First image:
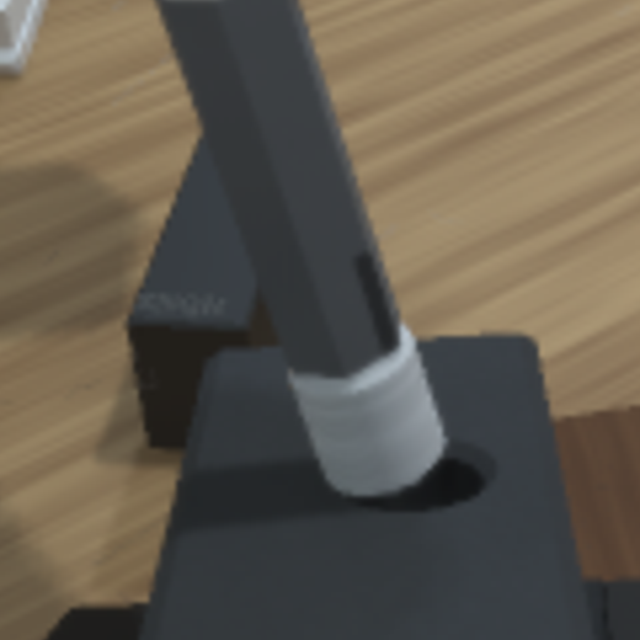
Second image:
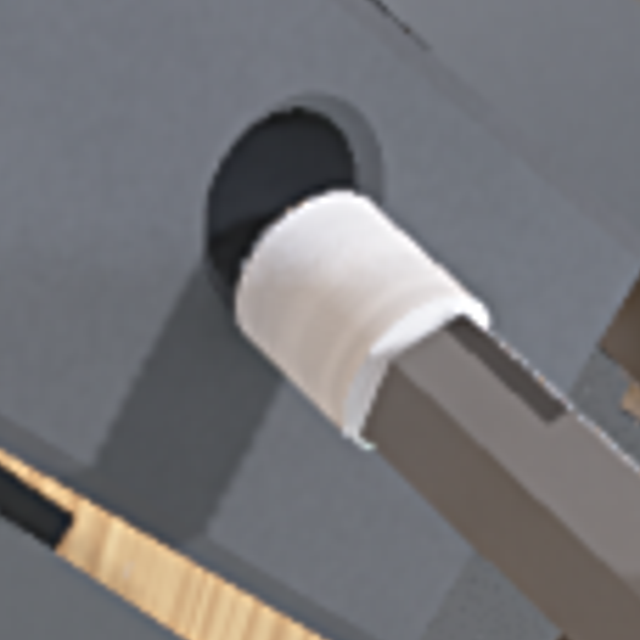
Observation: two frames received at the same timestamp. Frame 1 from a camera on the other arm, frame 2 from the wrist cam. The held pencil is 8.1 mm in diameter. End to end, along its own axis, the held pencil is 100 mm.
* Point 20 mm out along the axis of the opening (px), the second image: (596, 358)
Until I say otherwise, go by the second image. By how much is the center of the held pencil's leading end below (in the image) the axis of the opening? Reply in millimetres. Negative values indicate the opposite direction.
1.9
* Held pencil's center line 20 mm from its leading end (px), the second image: (576, 524)
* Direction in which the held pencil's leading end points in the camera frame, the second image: [-0.61, -0.66, 0.44]
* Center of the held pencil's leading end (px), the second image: (295, 257)
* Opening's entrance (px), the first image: (417, 473)
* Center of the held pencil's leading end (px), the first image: (388, 466)
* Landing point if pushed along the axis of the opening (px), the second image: (281, 251)
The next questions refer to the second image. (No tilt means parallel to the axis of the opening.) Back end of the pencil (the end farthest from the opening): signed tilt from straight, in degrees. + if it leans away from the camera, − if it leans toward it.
9°
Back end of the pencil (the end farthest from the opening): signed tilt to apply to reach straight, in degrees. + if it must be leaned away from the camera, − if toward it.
-9°
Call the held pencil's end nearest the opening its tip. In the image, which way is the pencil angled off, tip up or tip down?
Tip up
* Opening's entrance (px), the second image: (294, 209)
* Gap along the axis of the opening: 1.0 mm
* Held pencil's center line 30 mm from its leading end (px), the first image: (250, 64)
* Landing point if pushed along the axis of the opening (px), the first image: (389, 479)
